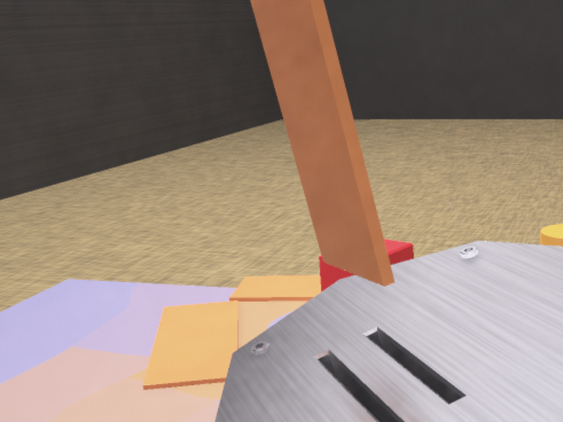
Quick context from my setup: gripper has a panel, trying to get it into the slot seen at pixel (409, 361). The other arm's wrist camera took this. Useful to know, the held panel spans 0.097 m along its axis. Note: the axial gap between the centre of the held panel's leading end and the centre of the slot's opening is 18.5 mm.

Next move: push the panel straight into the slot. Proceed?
Not yet. Swing the panel's tail end 3° left and 10° towards the camera, pivoting on its tip. Move the panel 4.8 mm right and 7.1 mm towards the camera. Then guide it straight in.
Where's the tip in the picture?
(355, 271)
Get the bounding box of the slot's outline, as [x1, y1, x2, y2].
[365, 328, 462, 401]
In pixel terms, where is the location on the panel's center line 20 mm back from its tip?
(328, 169)
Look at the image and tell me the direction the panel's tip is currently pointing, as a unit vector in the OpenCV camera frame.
[0.25, 0.92, 0.30]
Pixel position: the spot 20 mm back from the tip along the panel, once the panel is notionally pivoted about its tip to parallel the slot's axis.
(324, 174)
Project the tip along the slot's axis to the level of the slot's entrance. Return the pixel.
(381, 352)
